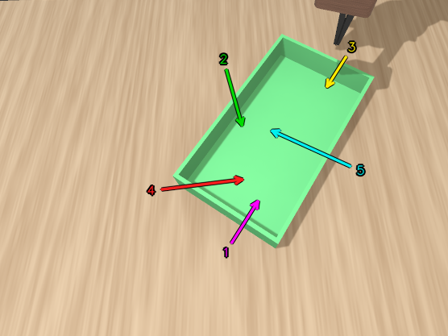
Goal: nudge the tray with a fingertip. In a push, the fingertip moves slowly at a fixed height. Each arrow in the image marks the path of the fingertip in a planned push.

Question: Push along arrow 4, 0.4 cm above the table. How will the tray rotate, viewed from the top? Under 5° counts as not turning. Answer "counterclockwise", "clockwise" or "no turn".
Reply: counterclockwise

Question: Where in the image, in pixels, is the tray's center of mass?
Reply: (278, 133)

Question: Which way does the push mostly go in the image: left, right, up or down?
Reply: right
